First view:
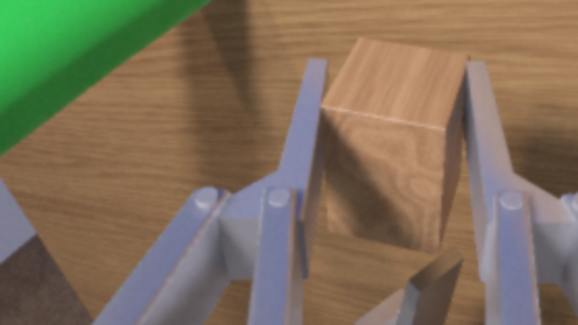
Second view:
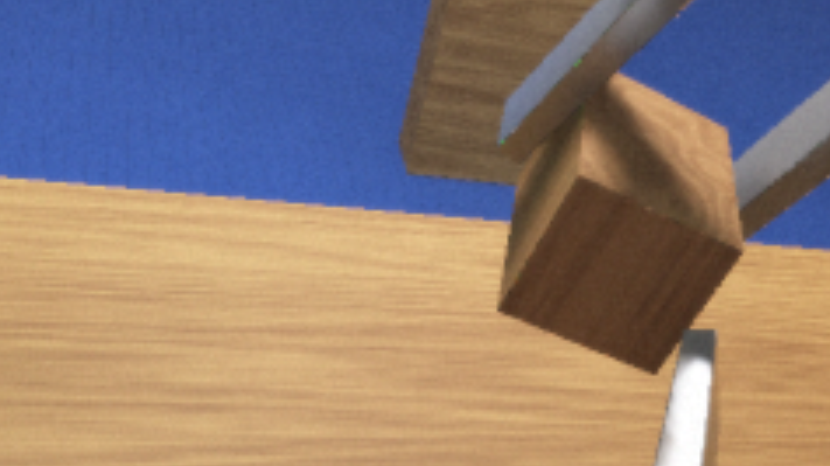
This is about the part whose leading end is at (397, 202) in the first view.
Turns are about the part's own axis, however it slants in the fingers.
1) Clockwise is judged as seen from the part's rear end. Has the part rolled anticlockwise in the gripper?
no
